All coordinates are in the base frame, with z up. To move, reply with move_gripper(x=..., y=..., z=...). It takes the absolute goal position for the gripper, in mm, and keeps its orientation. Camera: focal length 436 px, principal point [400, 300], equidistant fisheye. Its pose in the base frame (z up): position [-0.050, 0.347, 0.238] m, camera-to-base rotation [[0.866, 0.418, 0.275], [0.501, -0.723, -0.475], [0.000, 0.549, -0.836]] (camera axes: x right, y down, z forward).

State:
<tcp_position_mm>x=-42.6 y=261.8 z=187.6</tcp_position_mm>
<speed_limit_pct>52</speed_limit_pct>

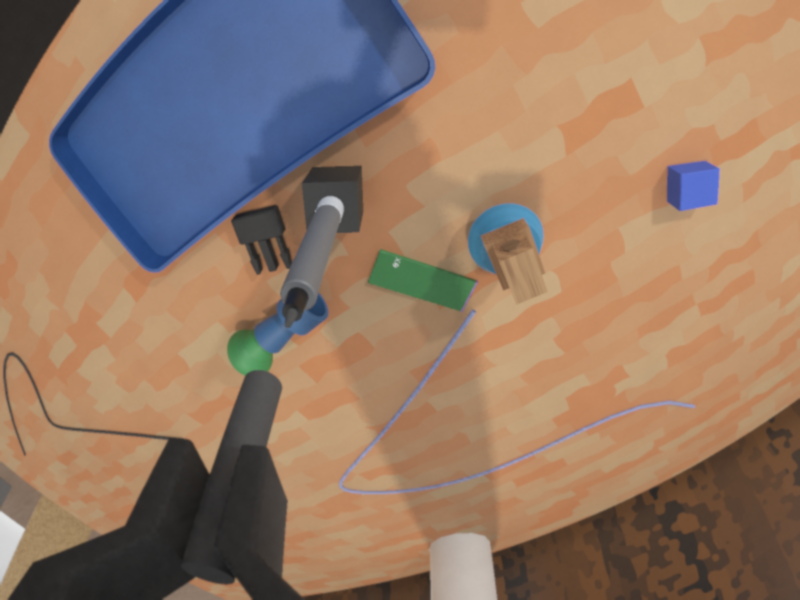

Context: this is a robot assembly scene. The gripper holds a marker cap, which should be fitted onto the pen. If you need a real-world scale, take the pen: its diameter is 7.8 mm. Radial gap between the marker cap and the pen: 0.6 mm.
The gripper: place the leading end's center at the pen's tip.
move_gripper(x=-41.3, y=262.5, z=161.0)
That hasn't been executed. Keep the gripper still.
move_gripper(x=-42.6, y=261.8, z=187.6)
